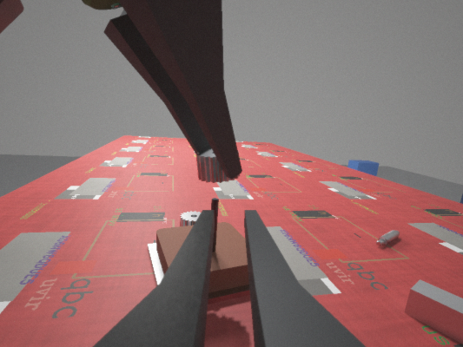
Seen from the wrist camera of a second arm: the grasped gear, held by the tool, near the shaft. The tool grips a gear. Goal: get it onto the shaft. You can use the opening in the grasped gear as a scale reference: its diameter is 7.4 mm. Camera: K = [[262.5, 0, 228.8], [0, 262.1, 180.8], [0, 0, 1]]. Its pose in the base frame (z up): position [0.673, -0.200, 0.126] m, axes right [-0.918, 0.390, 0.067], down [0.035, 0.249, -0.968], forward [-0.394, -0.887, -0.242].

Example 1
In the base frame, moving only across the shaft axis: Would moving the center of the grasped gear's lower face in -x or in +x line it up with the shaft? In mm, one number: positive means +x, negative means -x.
-0.9
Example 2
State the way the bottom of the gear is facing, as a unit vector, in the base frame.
[-0.14, -0.02, -0.99]
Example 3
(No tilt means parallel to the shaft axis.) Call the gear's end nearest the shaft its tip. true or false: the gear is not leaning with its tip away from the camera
false
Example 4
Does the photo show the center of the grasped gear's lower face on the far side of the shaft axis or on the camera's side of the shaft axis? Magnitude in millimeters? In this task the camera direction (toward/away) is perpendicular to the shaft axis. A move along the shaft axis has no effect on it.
Hard to tell from this view: somewhere between 14.0 mm to the camera's side and 3.0 mm to the camera's side. I'd look again from closer, or from another side.
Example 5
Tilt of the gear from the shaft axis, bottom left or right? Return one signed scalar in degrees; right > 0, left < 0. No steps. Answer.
7
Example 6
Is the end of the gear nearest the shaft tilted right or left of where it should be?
right
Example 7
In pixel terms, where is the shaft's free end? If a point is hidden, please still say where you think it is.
[215, 198]
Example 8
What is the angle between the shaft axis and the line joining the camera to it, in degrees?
72°
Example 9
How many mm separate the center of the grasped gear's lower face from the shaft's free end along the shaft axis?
19.2 mm
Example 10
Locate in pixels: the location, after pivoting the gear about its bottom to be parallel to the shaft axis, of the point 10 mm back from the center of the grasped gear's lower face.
[219, 162]
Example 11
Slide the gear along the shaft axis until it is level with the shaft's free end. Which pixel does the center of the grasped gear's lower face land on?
[217, 202]
